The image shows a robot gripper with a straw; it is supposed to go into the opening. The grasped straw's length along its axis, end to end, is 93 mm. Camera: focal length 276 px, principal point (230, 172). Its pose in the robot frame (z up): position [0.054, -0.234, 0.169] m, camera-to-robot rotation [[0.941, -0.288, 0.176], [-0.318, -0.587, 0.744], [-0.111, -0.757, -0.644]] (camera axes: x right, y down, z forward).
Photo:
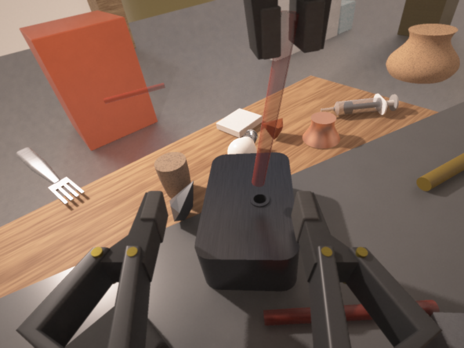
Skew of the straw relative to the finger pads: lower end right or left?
left
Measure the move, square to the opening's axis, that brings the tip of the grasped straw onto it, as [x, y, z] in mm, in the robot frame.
[0.9, 0.9, 0.0]
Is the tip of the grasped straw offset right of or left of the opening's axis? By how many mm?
left, 0.5 mm
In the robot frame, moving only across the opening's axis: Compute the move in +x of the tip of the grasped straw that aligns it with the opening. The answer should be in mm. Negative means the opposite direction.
0.9
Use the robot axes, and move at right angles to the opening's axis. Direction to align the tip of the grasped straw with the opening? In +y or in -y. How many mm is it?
+y, 0.9 mm
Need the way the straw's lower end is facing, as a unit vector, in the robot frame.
[-0.19, 0.03, -0.98]
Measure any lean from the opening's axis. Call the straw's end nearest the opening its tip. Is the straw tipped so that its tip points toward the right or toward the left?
Its tip points toward the left.
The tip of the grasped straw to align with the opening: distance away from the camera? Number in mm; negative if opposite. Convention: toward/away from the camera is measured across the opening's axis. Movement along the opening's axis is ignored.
1.2
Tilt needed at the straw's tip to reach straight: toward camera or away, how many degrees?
Away, 2.4°
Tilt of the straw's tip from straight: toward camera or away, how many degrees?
Toward, 2.4°
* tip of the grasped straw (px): (258, 182)
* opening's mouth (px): (259, 198)
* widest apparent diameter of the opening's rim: 13 px
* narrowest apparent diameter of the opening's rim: 9 px
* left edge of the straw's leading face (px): (251, 182)
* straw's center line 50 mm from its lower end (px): (272, 108)
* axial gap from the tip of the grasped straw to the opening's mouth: 15.5 mm
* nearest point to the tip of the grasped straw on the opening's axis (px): (258, 181)
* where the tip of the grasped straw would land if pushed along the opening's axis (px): (259, 200)
